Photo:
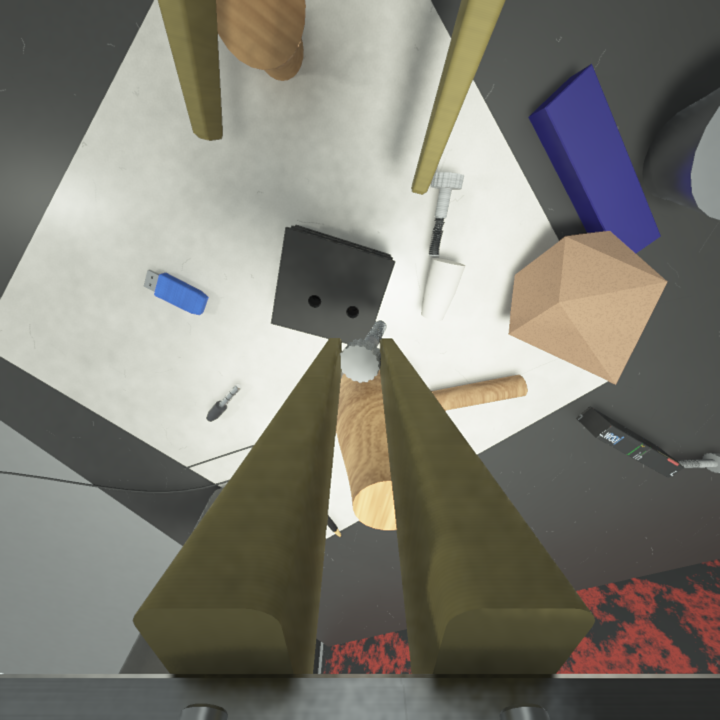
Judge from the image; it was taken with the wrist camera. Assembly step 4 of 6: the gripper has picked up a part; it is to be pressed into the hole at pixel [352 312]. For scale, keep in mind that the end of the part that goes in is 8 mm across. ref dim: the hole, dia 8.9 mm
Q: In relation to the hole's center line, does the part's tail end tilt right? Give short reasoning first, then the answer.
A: Leading end at (380, 326)
30 mm back along its center line: (368, 347)
If it were straight, that would be at (384, 347)
The difference has a component of 16.2 px left
At about 1.99 px/mm, that's 16.2 / 1.99 = 8.1 mm
Its tail end leans asin(8.1 / 30) = 16° that way, so its leading end points right
Final answer: no
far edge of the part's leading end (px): (380, 332)
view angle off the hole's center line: 18°
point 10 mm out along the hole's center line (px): (352, 317)
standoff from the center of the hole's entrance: 27.3 mm
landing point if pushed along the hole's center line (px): (378, 311)
